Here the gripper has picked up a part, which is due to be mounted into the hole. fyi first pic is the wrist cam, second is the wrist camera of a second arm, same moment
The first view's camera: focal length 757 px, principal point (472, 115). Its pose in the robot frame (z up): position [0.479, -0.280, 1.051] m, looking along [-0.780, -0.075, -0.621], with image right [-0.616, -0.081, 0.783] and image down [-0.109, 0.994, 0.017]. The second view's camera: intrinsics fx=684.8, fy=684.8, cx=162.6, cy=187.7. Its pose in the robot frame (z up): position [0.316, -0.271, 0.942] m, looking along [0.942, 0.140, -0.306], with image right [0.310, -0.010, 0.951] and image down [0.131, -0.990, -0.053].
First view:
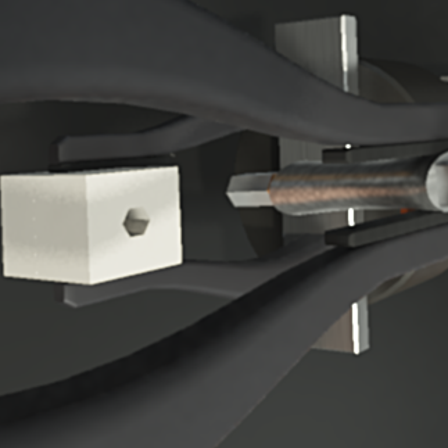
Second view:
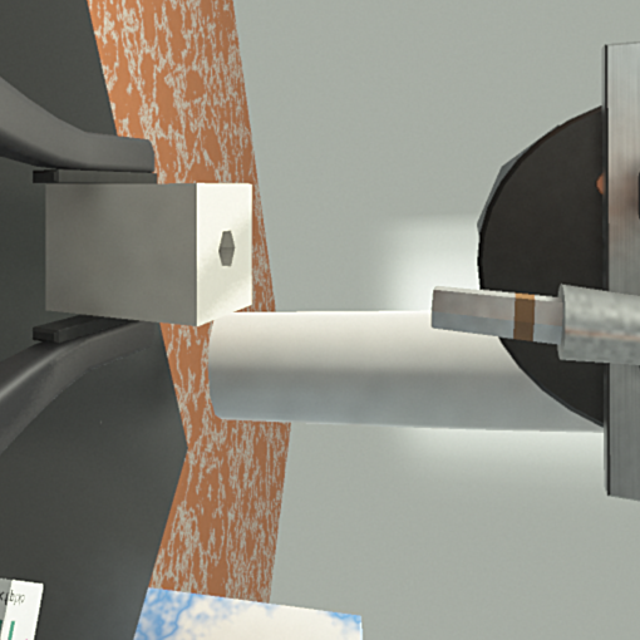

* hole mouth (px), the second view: (226, 249)
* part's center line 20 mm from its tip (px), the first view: (336, 185)
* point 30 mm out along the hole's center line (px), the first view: (264, 226)
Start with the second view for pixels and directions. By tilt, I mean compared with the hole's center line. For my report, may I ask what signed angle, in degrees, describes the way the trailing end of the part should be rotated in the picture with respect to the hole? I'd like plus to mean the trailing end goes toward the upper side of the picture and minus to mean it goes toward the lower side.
+2°
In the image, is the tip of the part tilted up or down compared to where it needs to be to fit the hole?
up
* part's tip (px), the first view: (239, 190)
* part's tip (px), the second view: (433, 306)
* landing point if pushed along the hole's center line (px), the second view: (231, 290)
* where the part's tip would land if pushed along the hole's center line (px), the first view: (127, 189)
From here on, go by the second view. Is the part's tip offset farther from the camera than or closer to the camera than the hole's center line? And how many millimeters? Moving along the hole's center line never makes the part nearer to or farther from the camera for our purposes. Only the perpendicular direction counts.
2.4 mm farther
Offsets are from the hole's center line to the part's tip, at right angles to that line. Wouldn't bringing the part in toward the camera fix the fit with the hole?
Yes
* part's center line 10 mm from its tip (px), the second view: (526, 317)
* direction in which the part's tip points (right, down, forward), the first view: [-0.87, 0.08, 0.49]
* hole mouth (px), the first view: (136, 221)
